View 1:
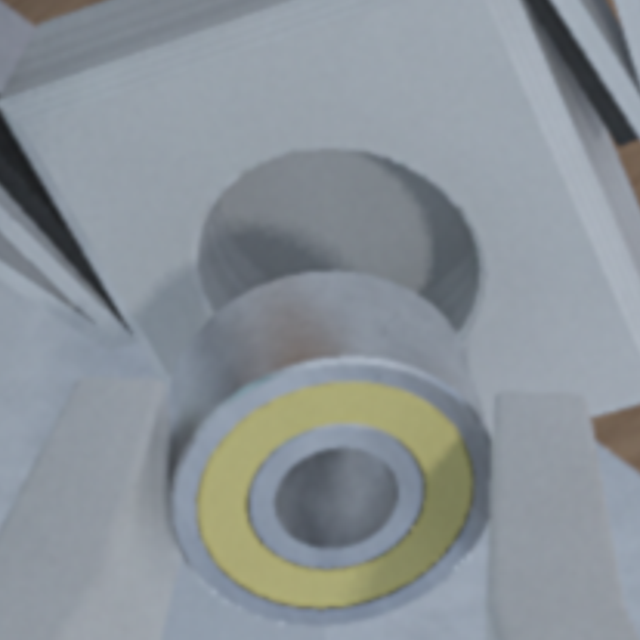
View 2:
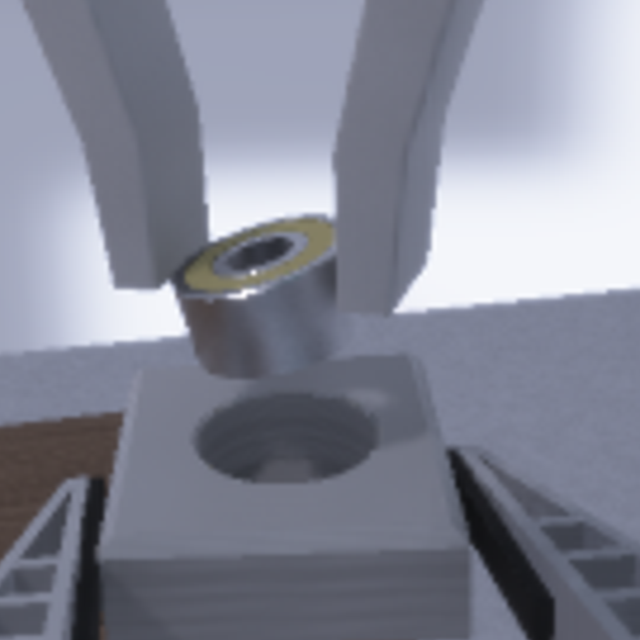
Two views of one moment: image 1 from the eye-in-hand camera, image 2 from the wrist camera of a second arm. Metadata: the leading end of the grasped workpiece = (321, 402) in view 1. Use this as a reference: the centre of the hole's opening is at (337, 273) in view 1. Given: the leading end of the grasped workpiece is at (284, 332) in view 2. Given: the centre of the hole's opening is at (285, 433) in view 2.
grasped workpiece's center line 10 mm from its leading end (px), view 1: (334, 484)
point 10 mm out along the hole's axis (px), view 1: (324, 346)
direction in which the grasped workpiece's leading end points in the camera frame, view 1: [-0.16, -0.38, 0.91]
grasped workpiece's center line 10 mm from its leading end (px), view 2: (263, 264)
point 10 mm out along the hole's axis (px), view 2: (282, 368)
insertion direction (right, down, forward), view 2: [0.10, 0.89, 0.45]
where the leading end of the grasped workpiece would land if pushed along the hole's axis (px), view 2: (289, 425)
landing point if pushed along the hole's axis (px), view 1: (340, 291)

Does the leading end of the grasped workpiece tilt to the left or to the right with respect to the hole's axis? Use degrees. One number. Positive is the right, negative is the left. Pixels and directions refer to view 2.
13

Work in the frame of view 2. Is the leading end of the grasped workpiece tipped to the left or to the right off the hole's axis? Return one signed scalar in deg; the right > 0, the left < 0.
13

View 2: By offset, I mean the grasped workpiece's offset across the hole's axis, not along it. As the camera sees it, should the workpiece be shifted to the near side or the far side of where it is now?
the near side

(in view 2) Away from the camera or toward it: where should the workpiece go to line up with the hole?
Toward it

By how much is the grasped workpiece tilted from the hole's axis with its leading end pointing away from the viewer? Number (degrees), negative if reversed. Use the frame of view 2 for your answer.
-1
